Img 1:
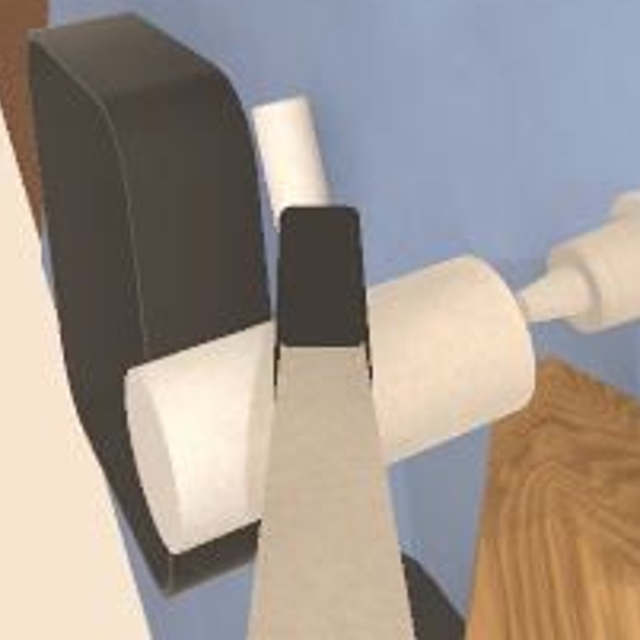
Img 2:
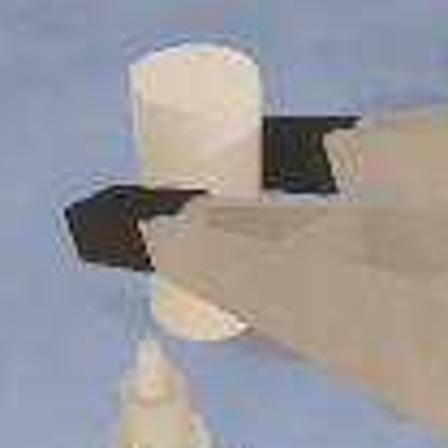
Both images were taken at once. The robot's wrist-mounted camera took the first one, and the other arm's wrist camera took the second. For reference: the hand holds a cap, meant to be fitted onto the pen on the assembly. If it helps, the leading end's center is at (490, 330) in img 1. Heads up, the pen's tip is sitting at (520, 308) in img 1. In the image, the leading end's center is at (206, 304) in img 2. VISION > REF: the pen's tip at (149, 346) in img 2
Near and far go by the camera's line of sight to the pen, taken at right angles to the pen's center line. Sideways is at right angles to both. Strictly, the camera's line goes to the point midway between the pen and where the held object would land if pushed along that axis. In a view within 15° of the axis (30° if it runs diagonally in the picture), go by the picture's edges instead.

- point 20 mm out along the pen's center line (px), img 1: (388, 358)
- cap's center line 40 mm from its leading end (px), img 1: (169, 452)
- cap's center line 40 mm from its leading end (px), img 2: (196, 87)
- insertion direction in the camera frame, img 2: [0.06, 0.74, 0.67]
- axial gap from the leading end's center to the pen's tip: 10.6 mm
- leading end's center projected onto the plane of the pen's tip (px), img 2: (208, 353)
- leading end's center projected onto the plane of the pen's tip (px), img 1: (562, 303)

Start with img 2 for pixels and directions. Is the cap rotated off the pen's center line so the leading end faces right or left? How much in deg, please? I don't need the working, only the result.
0 deg

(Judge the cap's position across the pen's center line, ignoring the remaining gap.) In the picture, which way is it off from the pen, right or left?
right

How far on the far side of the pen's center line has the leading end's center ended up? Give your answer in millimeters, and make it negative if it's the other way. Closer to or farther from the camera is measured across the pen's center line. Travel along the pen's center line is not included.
-2.6

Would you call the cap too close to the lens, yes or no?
Yes
